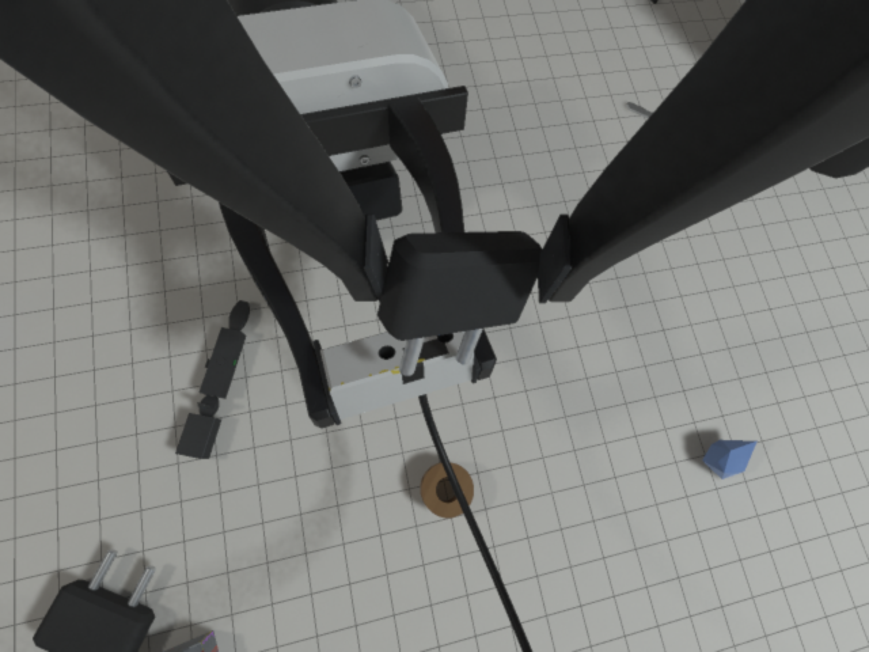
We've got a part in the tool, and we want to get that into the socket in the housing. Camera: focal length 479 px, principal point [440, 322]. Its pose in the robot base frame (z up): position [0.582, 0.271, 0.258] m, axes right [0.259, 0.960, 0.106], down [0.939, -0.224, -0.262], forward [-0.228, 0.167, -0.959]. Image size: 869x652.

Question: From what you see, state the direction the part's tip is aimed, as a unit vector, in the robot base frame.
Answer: [0.53, -0.32, -0.79]
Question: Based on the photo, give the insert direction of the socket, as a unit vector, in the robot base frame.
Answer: [0.39, 0.00, -0.92]
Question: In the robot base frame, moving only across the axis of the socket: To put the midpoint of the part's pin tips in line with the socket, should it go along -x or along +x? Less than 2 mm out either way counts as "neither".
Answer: -x
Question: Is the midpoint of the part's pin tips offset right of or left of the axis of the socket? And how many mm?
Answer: 5 mm right
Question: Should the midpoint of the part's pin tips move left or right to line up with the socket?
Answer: left
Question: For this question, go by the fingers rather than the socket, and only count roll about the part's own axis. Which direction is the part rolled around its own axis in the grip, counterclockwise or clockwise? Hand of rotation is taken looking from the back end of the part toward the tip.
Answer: counterclockwise
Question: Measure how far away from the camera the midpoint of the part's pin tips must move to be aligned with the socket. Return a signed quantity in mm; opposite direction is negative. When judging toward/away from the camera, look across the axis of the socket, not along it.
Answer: 11
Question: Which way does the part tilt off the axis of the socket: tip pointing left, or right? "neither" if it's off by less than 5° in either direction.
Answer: left
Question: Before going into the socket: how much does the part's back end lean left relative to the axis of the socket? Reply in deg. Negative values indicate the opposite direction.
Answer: -16
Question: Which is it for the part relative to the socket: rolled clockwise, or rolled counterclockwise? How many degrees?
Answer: 8° counterclockwise
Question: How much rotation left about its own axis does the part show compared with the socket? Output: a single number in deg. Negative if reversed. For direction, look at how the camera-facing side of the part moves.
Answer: -8
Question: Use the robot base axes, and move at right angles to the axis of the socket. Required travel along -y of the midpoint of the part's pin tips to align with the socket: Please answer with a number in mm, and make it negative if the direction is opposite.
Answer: 3
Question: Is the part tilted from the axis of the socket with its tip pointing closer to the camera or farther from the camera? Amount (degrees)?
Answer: 14° closer
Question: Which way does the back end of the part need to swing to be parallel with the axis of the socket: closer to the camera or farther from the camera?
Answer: closer
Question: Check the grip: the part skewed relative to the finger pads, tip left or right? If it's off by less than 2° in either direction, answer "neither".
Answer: left
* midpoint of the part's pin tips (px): [434, 365]
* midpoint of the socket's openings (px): [416, 344]
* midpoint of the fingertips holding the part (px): [462, 281]
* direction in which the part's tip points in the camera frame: [-0.25, 0.77, 0.58]
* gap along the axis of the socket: 4 mm
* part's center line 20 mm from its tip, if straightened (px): [433, 324]
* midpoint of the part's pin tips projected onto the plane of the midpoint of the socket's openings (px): [435, 373]
